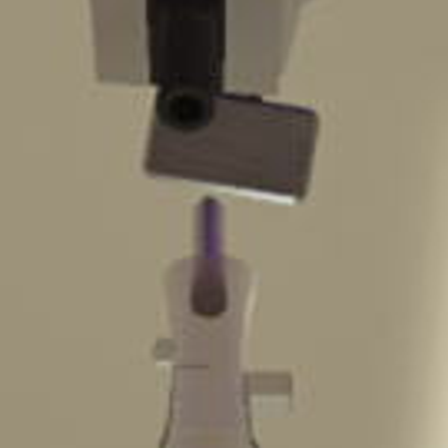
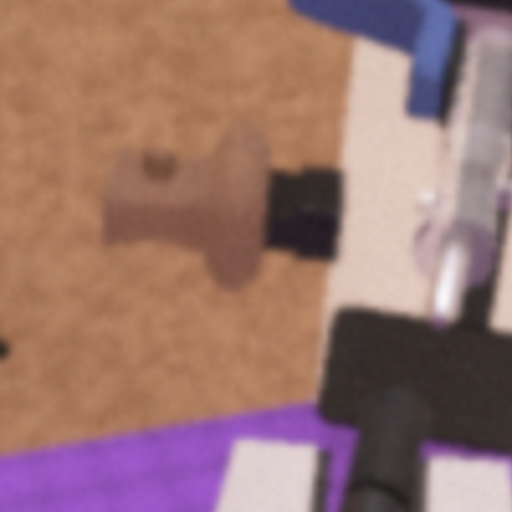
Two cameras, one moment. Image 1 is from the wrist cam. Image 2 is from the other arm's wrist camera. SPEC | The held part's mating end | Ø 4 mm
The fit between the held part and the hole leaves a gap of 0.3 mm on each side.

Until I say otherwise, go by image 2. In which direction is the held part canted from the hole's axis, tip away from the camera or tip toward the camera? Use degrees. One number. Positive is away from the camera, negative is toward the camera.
0
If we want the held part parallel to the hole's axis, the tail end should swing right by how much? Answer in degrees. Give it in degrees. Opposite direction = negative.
0
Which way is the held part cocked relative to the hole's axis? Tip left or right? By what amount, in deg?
0 degrees
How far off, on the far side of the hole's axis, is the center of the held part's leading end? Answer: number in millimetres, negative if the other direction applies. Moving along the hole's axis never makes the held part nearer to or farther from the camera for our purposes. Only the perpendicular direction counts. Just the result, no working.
-5.8
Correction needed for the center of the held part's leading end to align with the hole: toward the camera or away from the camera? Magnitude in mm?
5.8 mm away
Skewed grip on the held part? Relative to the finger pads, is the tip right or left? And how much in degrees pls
0 degrees
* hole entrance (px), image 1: [186, 109]
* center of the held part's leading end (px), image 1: [209, 201]
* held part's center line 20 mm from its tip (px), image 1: [209, 327]
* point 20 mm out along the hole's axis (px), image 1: [183, 222]
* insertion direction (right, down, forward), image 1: [0.00, -0.65, 0.76]
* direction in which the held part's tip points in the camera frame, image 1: [0.00, -0.65, 0.76]
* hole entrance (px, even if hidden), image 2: [396, 412]
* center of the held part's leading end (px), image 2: [439, 320]
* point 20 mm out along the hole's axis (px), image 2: [421, 306]
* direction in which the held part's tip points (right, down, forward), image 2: [-0.15, 0.66, -0.73]
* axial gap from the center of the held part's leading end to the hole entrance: 10.8 mm
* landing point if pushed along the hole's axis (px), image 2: [426, 380]
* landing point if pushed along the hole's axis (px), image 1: [209, 143]
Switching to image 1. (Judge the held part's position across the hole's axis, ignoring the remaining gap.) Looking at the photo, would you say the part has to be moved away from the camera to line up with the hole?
No
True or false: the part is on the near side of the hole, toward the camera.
False
